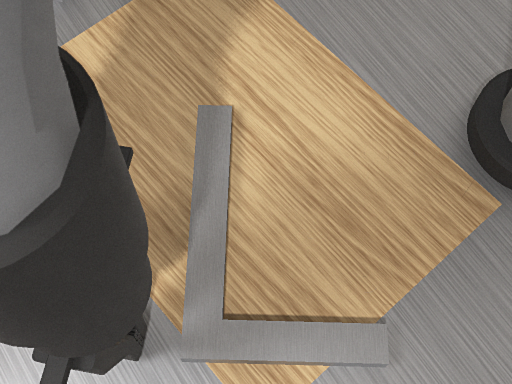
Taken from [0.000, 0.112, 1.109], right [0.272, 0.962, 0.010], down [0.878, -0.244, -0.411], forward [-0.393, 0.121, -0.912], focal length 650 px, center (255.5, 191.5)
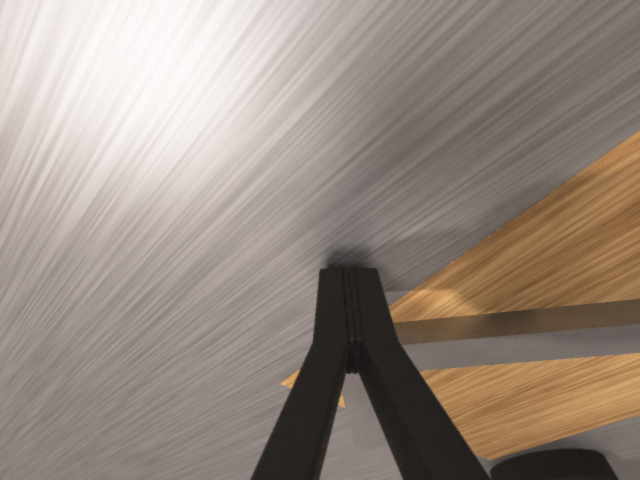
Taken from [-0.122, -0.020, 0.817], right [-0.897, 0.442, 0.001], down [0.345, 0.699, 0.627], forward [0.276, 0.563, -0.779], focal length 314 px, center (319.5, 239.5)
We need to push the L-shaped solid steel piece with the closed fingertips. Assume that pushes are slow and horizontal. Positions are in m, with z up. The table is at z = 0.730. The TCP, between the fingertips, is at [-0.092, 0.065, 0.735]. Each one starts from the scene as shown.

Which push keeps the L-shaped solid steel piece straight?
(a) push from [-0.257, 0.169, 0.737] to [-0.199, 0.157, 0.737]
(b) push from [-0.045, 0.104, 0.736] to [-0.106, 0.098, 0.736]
(a)

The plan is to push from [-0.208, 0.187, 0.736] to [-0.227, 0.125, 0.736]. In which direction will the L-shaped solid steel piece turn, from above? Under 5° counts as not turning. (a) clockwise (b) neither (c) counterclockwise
c

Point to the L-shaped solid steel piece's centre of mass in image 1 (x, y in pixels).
[241, 265]

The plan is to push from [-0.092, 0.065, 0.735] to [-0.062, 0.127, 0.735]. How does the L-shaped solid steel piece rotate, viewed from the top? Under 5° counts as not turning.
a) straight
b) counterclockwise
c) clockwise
b

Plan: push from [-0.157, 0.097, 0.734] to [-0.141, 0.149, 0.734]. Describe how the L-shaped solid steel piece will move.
It slides, and turns clockwise by about 20° (seen from above).

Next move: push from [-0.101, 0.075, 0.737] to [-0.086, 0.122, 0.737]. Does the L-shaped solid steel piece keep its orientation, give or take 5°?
No.

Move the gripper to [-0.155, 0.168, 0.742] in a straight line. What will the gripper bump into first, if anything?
The L-shaped solid steel piece

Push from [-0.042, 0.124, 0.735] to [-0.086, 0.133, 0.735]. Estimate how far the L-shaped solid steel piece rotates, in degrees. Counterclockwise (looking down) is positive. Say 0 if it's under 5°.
0

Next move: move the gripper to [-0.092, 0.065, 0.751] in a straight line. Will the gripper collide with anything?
No
